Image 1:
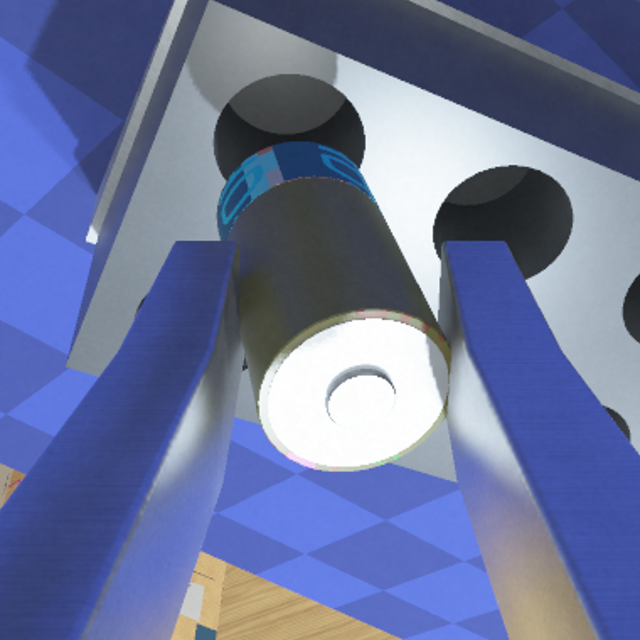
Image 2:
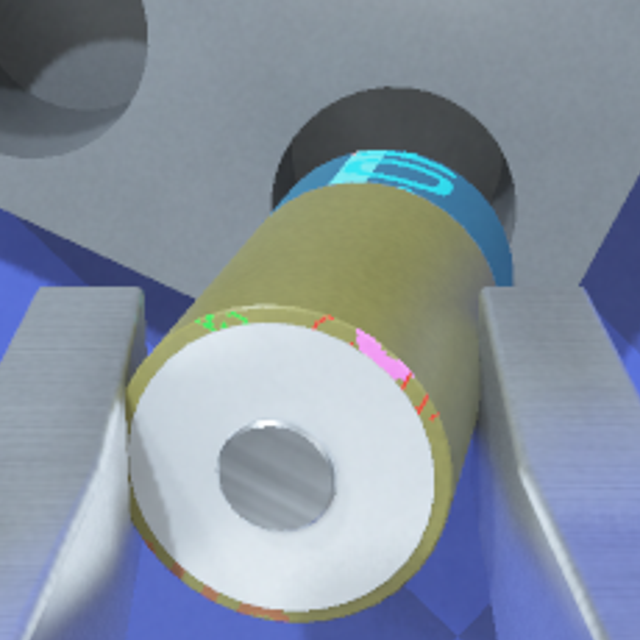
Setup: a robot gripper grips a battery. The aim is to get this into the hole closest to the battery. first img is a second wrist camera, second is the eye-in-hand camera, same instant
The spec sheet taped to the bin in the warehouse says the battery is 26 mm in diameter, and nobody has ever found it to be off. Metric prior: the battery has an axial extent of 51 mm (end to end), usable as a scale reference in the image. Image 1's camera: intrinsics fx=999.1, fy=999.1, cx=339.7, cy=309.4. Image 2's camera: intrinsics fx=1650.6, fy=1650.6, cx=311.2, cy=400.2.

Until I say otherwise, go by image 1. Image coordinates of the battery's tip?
[294, 212]
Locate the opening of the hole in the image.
[289, 145]
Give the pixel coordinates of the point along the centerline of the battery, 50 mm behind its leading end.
[359, 396]
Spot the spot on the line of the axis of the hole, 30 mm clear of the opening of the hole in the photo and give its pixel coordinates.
[294, 229]
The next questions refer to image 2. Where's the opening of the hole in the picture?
[392, 210]
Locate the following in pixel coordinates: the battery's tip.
[386, 274]
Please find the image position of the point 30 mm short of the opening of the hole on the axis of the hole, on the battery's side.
[387, 277]
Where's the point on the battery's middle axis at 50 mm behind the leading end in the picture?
[278, 472]
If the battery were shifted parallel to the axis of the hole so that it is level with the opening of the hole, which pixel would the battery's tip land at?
[391, 216]
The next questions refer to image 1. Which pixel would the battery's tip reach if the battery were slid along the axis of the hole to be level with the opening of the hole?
[290, 142]
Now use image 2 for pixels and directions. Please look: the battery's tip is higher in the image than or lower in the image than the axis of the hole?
lower
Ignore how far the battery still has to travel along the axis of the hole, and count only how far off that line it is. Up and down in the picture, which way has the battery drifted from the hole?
Down
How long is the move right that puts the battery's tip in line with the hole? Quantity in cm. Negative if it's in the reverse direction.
0.02
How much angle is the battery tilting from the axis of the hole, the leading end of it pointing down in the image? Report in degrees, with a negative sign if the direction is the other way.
-2
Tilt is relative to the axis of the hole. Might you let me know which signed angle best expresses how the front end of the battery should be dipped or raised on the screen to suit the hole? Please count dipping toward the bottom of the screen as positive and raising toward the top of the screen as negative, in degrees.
+2°
